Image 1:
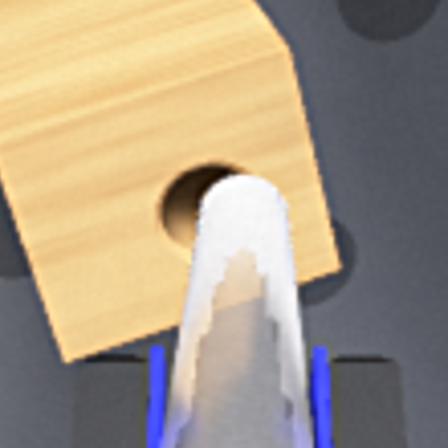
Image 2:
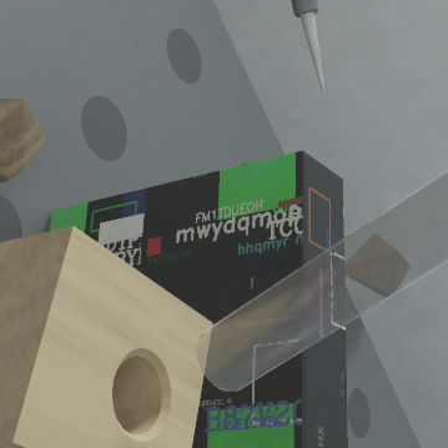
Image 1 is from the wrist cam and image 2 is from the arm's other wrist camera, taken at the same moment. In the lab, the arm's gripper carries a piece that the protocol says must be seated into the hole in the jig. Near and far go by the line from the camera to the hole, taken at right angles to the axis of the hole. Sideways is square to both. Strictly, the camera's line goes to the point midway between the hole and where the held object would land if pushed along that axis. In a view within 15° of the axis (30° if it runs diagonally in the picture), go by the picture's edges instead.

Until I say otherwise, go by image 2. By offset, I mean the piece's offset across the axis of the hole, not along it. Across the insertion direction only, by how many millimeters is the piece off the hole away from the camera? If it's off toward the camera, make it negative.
+4.0 mm
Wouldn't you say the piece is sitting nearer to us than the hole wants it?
No
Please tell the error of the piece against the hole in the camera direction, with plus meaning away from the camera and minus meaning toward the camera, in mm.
+4.0 mm
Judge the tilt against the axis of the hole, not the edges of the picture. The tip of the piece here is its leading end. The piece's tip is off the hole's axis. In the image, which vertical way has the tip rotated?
Down
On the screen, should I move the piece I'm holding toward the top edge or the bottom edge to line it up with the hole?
bottom
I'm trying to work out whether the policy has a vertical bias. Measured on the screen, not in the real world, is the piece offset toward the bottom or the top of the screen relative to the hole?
Top
